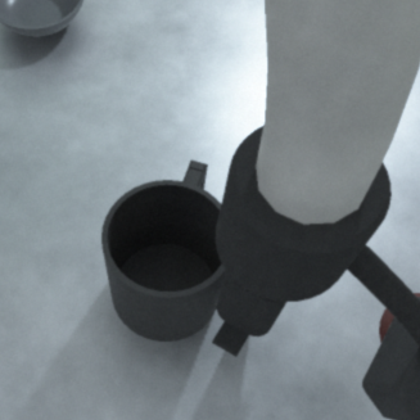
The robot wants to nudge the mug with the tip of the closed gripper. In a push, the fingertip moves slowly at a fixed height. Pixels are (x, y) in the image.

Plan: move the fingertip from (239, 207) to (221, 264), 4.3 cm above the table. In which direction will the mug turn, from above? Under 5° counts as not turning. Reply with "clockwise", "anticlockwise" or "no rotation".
clockwise
